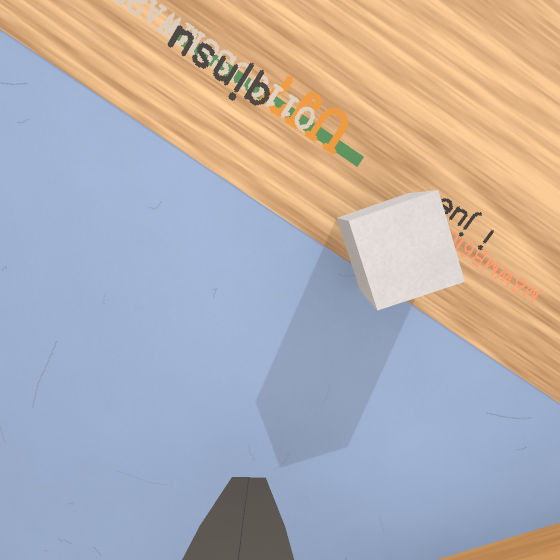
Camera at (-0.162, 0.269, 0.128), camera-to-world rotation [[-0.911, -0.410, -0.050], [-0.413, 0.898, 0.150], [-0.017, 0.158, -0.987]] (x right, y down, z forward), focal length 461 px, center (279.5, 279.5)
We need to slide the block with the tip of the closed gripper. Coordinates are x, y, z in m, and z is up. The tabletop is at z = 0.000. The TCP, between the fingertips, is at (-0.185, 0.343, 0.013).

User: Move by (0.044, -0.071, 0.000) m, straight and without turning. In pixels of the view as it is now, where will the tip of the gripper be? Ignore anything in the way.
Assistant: (200, 182)

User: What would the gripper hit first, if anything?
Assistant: Nothing
